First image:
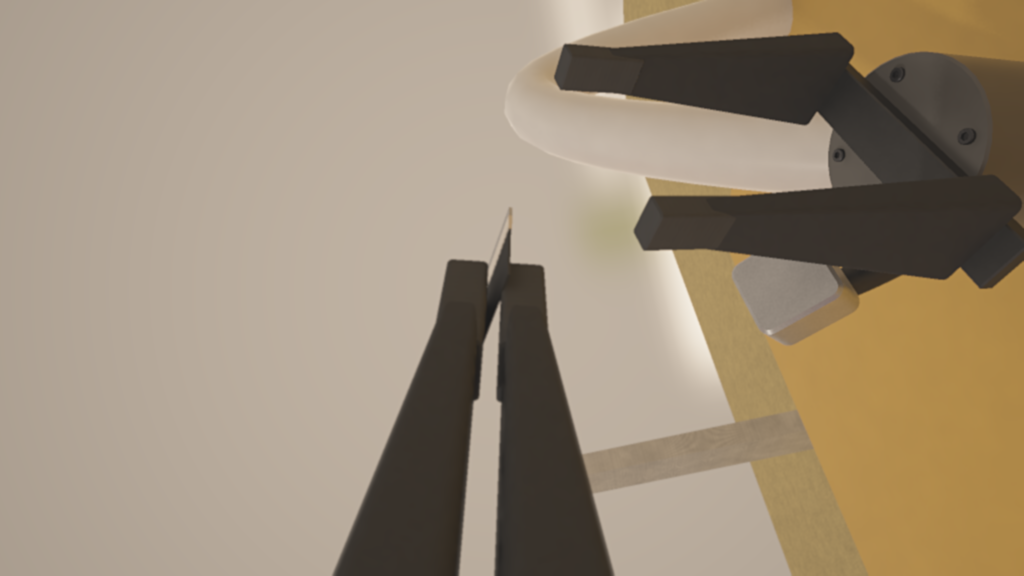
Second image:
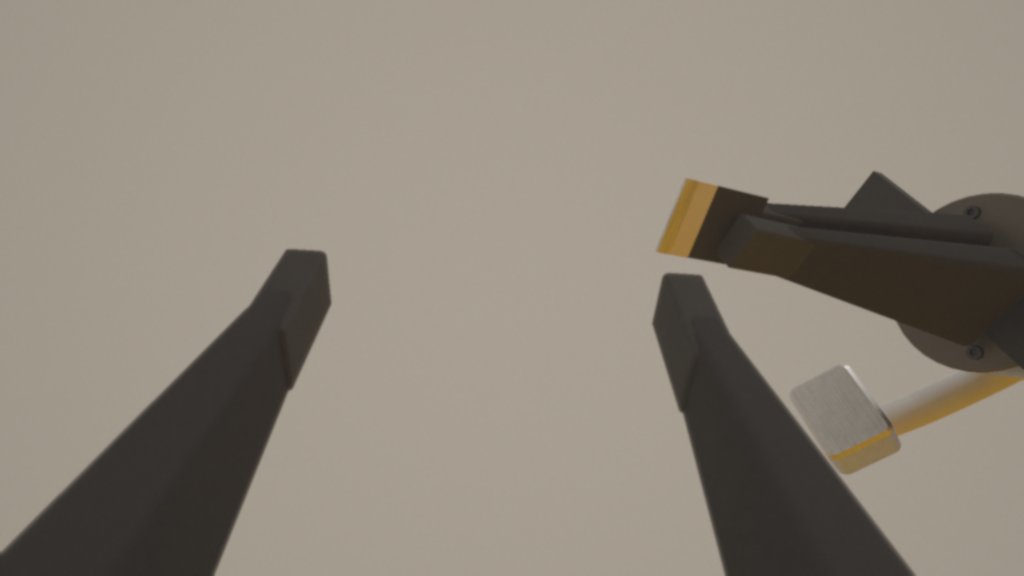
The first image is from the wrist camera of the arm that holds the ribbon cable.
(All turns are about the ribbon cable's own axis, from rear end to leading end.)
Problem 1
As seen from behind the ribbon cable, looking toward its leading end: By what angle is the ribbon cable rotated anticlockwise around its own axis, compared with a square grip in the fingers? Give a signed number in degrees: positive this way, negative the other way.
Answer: -14

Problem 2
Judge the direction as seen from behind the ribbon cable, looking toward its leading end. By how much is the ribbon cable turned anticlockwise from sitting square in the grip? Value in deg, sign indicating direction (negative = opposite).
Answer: -14

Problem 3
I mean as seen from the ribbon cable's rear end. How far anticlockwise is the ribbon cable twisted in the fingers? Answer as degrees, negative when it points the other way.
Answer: -14

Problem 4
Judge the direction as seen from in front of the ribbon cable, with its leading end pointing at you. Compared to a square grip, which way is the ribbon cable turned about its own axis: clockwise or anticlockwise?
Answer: anticlockwise
